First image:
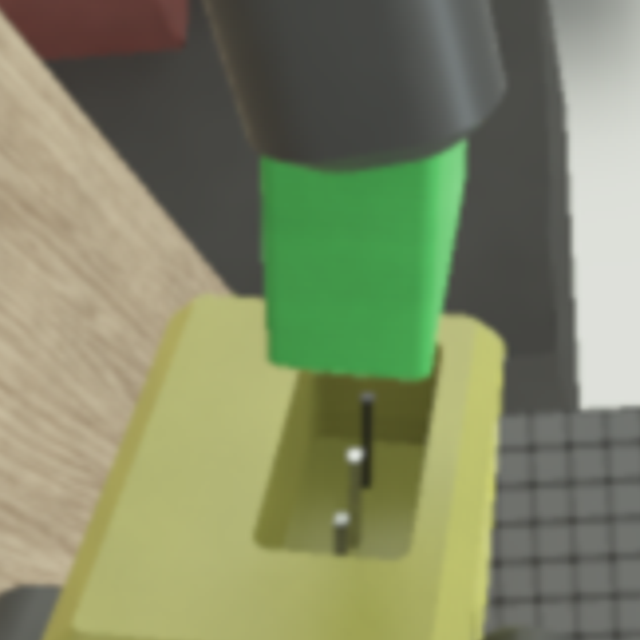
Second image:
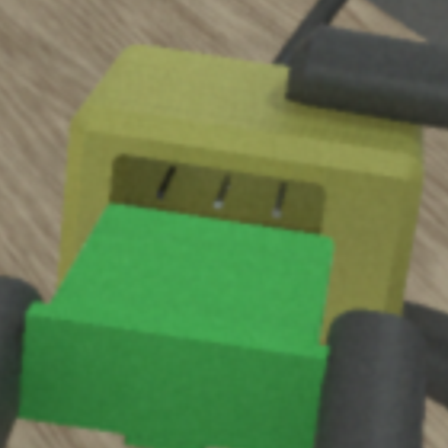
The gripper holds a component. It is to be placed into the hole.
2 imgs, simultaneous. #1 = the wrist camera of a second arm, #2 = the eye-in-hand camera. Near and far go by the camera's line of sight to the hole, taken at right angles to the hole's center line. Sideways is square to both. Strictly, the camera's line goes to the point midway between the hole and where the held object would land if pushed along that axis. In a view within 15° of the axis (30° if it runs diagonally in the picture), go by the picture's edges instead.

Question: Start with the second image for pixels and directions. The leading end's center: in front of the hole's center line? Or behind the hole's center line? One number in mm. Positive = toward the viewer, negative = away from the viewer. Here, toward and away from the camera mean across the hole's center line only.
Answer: +1.6
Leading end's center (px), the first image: [372, 266]
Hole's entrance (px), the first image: [355, 436]
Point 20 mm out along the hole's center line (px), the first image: [356, 150]
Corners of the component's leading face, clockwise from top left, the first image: [325, 166], [464, 179], [428, 384], [263, 370]
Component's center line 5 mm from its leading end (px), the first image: [374, 188]
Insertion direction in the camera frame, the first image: [-0.06, 0.80, 0.60]
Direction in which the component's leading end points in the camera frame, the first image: [-0.06, 0.80, 0.60]
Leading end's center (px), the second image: [215, 261]
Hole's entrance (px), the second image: [215, 210]
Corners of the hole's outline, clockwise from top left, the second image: [113, 152], [327, 185], [315, 267], [105, 235]
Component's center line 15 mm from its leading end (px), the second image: [187, 340]
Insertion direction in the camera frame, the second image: [0.03, -0.31, 0.95]
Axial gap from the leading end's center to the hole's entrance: 13.9 mm
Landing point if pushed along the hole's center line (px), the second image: [236, 202]
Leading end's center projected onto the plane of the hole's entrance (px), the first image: [370, 457]

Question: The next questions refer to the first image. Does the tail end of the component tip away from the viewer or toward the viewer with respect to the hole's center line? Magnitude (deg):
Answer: 0°

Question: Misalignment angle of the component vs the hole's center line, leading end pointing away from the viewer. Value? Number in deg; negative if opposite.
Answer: 0
